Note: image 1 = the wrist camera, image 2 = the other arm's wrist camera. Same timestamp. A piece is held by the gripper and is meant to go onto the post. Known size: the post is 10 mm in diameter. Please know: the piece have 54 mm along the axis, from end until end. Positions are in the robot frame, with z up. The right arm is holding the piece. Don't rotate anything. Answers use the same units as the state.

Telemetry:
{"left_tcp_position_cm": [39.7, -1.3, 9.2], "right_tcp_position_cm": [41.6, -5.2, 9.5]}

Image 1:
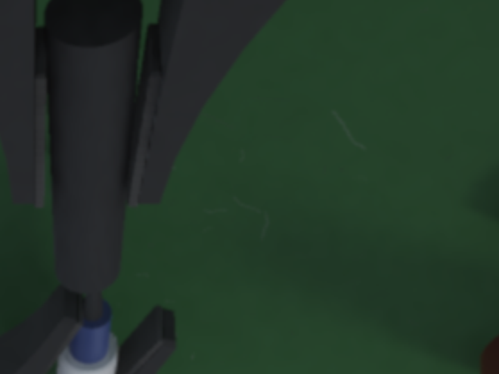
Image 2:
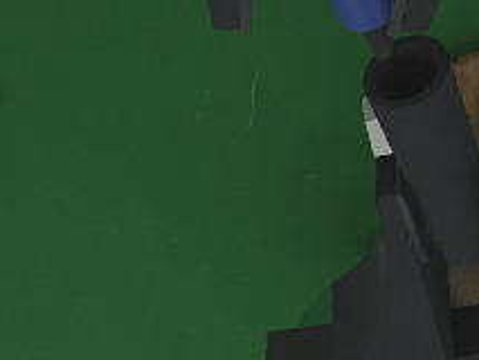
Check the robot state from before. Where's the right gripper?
[41.6, -5.2, 9.5]
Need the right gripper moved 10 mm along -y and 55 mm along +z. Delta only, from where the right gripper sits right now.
[0.0, -1.0, 5.5]
